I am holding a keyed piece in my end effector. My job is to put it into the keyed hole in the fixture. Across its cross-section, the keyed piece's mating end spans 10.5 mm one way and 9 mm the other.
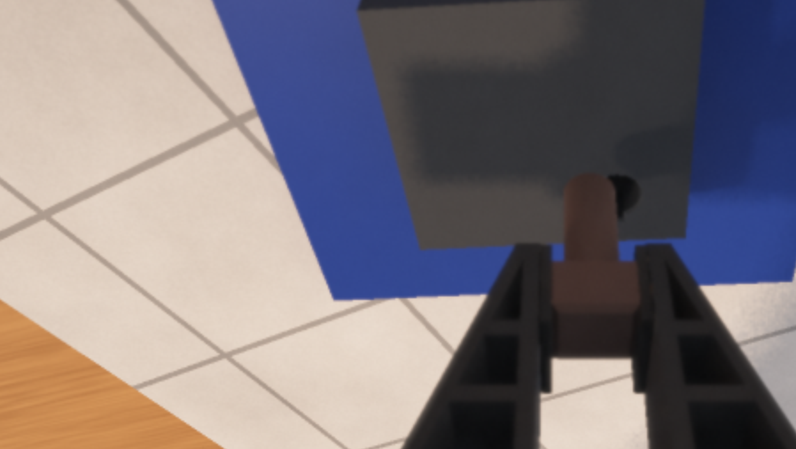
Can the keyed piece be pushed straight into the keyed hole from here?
Not yet. Roll the keyed piece 3° counterclockwise, as seen from its rear end. Move the keyed piece 5.0 mm right and 8.4 mm farther from the camera. Then guide it straight in.
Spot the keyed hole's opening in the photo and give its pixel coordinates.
(616, 195)
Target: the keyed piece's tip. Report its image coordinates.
(589, 193)
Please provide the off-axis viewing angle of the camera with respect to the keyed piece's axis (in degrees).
40°
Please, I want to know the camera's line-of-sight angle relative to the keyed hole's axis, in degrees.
40°
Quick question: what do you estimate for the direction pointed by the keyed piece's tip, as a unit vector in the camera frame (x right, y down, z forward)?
[0.00, -0.73, 0.68]
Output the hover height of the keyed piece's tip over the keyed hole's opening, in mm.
8.8 mm
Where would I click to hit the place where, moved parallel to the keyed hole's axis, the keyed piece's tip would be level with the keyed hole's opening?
(587, 162)
